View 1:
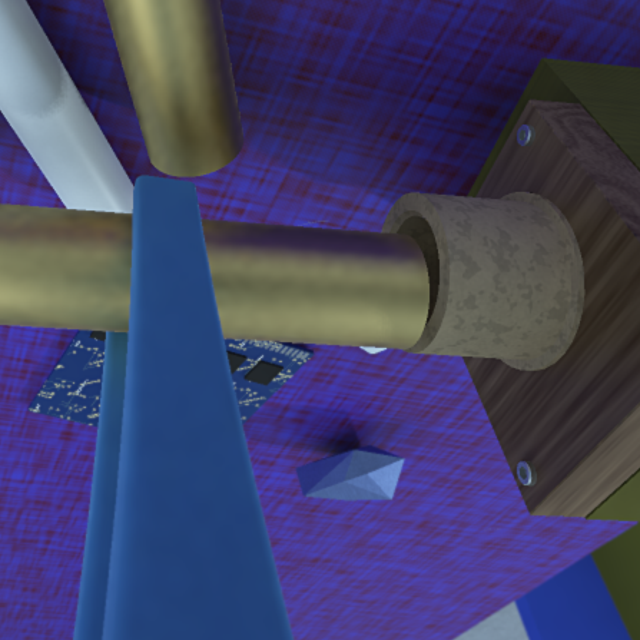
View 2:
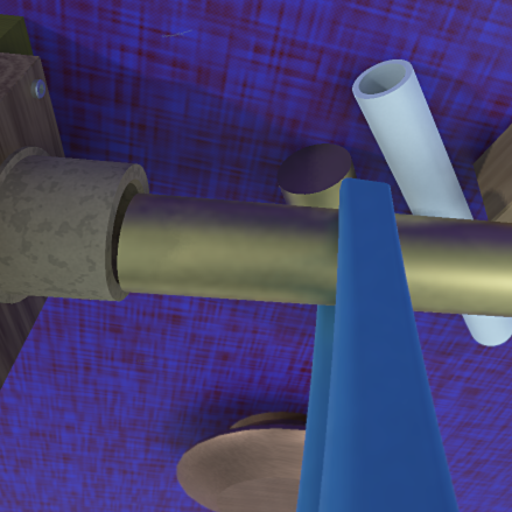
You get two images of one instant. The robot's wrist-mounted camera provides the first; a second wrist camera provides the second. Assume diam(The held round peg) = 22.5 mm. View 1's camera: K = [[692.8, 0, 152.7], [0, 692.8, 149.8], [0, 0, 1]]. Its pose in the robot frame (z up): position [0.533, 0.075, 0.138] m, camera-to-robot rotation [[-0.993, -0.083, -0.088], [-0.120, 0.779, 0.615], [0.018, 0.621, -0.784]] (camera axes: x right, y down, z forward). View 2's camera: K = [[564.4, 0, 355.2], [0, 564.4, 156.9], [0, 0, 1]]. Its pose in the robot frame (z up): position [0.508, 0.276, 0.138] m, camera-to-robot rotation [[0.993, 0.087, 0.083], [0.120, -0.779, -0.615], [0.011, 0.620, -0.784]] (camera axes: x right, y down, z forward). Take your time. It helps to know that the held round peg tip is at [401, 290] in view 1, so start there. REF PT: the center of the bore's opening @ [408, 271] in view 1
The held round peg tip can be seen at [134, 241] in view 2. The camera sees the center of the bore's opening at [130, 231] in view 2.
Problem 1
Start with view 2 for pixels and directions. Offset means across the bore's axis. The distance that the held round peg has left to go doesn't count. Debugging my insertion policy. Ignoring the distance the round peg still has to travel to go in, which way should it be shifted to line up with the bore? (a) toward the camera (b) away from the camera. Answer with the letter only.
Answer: b
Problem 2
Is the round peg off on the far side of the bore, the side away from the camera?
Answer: No
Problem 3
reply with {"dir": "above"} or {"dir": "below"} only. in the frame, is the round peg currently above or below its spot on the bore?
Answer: {"dir": "below"}
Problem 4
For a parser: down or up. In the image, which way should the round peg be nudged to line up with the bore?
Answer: up
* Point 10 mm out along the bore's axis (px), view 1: [361, 267]
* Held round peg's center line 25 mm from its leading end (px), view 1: [279, 282]
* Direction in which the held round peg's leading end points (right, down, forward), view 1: [0.99, 0.08, 0.09]
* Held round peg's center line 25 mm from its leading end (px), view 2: [244, 249]
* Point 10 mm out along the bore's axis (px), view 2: [173, 234]
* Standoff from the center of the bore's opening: 2.4 mm
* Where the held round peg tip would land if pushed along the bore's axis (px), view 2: [123, 241]
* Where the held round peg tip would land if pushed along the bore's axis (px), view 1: [413, 291]
